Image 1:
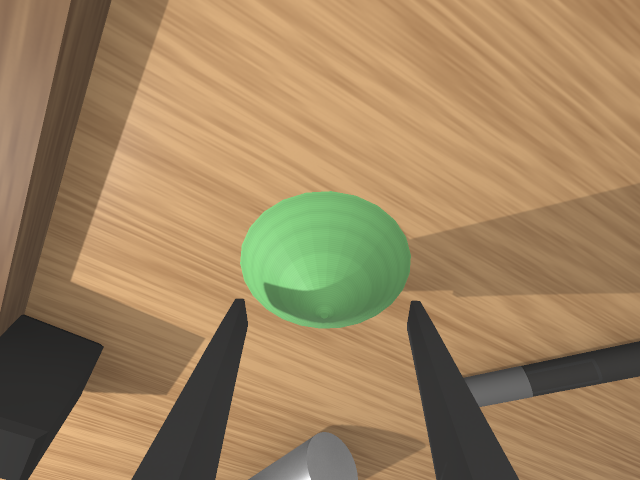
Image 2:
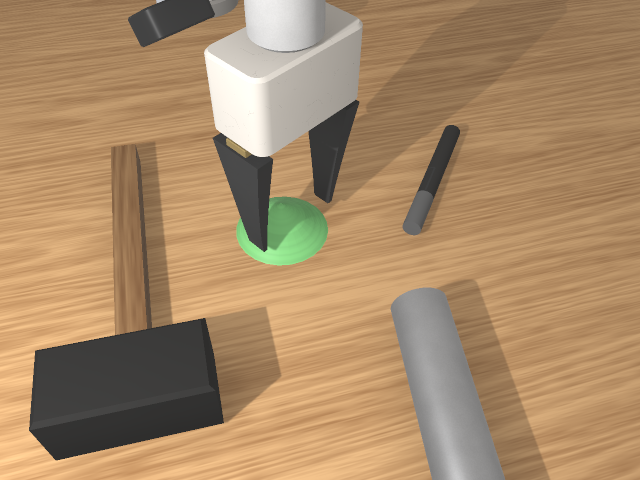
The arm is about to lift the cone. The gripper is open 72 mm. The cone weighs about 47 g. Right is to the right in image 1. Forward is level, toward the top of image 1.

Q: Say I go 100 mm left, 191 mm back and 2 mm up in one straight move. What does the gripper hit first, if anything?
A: The steel rod
